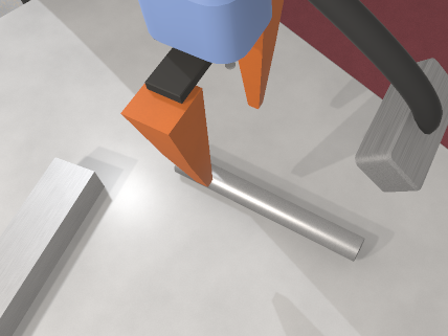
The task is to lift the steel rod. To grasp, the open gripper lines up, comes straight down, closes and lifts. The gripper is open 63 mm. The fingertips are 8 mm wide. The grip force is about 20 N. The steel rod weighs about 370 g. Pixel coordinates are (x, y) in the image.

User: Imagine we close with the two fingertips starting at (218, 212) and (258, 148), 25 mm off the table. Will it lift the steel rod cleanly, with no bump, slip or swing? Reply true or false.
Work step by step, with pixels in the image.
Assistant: Way in: clear.
Between the pads: nothing. They close 6 mm short of it.
Answer: false
